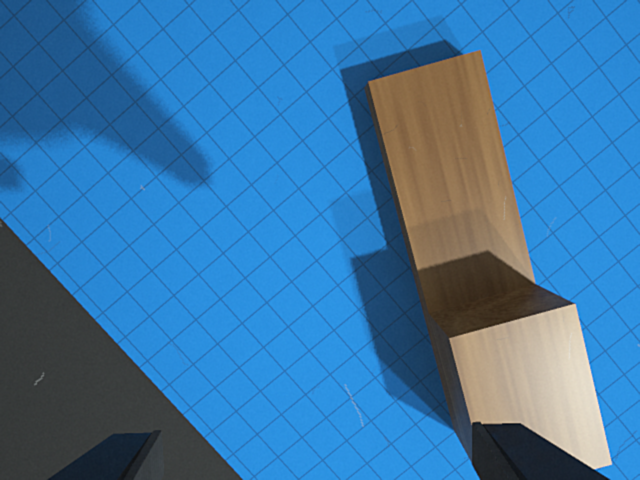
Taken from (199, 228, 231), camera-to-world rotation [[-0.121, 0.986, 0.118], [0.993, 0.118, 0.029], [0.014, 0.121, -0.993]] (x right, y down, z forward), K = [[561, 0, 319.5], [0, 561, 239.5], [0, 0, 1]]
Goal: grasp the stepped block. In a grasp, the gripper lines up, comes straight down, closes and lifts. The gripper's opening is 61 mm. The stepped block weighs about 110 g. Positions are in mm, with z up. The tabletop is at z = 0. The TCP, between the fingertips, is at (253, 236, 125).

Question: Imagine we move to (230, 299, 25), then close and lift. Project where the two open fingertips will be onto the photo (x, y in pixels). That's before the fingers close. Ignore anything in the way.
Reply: (409, 280) and (571, 276)

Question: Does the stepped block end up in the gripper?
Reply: No.
